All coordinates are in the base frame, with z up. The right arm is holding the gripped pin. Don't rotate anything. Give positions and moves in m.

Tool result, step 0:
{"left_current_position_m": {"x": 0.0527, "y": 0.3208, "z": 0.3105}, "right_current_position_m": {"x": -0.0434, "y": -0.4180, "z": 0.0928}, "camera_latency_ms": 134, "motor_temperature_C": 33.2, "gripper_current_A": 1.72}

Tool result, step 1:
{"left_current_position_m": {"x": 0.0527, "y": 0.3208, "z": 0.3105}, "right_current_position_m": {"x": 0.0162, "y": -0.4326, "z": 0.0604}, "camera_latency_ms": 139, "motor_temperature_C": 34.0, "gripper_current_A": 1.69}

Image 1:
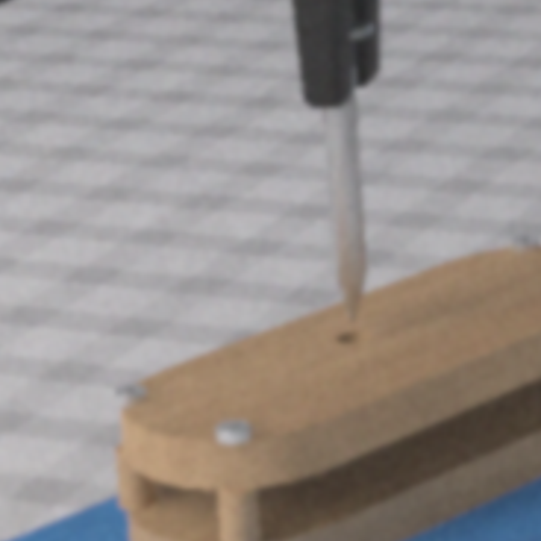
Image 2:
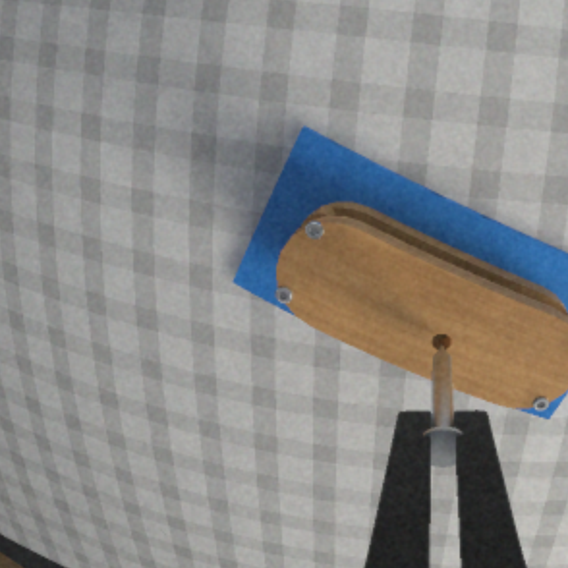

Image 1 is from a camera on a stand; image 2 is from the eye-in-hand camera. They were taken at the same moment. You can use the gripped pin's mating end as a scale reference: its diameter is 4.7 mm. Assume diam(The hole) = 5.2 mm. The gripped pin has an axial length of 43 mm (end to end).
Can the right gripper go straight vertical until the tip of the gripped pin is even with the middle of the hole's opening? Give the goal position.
{"x": 0.0162, "y": -0.4326, "z": 0.0579}
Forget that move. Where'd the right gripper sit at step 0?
{"x": -0.0434, "y": -0.4180, "z": 0.0928}
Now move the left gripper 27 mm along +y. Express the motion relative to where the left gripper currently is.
{"x": 0.0000, "y": 0.0270, "z": 0.0000}
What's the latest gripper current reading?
1.69 A
